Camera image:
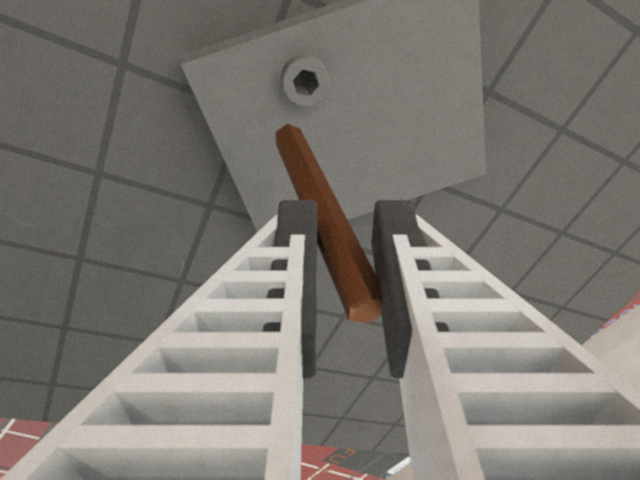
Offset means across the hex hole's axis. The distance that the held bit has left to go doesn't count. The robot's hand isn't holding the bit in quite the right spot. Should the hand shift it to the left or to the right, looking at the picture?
It should shift it to the right.
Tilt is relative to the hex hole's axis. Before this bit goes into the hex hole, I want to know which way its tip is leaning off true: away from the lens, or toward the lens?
Toward the lens
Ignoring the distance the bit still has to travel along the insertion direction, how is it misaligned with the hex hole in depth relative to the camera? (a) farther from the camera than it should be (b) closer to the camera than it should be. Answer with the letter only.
a
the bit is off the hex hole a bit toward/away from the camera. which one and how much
away, 5.5 mm
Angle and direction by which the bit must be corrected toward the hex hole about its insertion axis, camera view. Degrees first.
15° counterclockwise
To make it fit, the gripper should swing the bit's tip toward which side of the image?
Right
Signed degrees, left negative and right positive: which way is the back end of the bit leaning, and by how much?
+4°
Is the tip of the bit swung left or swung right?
It's swung left.
